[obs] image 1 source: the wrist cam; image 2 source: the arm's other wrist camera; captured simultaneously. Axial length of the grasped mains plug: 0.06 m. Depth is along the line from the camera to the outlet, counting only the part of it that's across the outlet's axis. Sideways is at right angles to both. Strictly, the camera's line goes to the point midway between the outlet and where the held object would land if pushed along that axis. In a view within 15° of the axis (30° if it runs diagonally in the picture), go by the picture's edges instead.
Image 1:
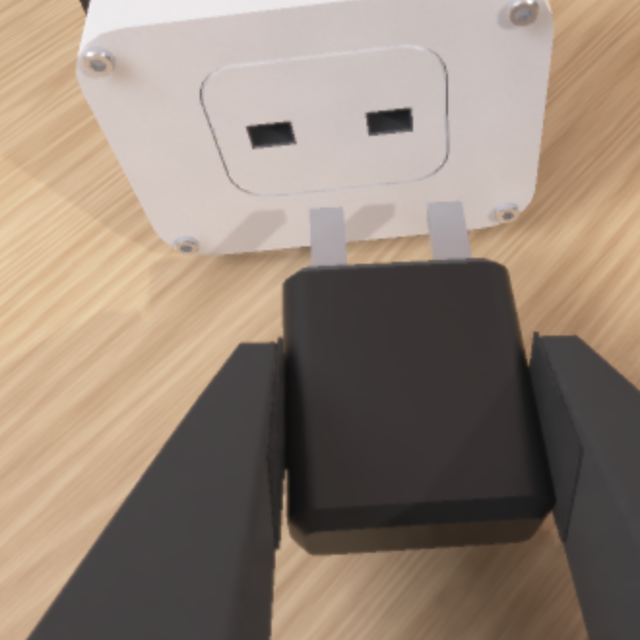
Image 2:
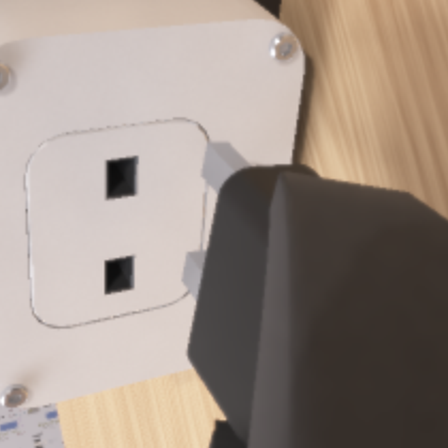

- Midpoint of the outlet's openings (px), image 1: [330, 128]
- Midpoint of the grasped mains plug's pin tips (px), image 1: [385, 209]
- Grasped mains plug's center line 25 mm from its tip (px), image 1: [398, 325]
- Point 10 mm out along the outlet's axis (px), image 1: [331, 169]
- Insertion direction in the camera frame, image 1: [-0.04, -0.82, 0.57]
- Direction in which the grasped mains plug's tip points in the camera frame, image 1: [-0.06, -0.83, 0.55]
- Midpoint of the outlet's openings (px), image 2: [120, 228]
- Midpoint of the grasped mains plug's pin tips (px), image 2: [202, 212]
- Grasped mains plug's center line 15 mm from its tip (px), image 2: [240, 258]
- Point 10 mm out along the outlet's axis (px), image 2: [138, 258]
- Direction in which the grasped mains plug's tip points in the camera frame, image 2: [-0.44, -0.51, 0.74]
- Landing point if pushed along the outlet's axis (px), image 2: [179, 180]
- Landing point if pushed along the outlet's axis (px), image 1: [381, 164]
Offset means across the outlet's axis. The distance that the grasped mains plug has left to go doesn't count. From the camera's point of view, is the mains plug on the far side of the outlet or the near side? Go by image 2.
The near side
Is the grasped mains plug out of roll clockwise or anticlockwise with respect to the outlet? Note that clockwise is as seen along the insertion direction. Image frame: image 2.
Clockwise
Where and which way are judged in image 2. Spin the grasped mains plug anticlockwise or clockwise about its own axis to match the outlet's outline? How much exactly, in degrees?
7° anticlockwise
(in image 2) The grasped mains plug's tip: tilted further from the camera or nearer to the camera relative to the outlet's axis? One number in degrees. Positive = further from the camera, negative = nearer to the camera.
0
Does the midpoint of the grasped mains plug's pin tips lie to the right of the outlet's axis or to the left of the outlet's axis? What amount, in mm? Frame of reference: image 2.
14.0 mm right
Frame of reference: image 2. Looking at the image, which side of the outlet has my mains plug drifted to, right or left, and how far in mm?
Right, 14.0 mm
